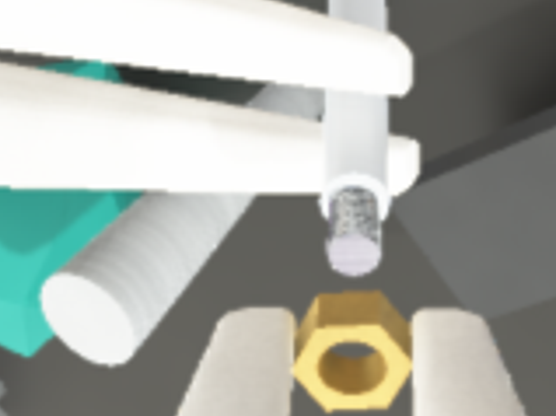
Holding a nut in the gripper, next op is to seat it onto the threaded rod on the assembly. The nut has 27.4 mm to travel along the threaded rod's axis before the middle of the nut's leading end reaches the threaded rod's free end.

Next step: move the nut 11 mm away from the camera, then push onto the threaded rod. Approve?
Yes. It's already straight, so go ahead.
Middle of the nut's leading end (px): [353, 331]
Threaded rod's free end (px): [354, 255]
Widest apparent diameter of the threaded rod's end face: 53 px
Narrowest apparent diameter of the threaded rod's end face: 43 px
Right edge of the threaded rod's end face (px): [380, 255]
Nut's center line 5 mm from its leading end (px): [352, 367]
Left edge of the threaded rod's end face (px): [327, 254]
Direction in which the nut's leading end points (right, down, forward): [0.01, -0.50, 0.86]
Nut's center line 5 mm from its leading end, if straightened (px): [353, 366]
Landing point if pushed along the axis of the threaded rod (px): [355, 167]
